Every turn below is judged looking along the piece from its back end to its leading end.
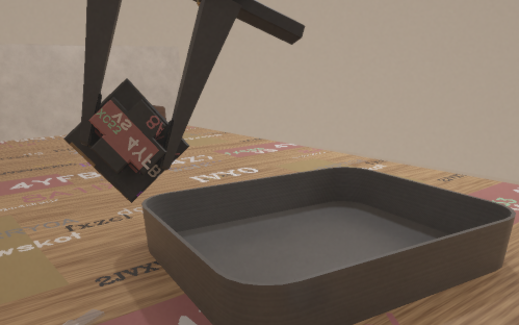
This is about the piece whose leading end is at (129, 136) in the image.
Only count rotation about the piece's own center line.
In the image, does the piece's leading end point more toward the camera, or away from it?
toward

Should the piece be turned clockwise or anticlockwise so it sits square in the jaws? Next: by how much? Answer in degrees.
30° clockwise
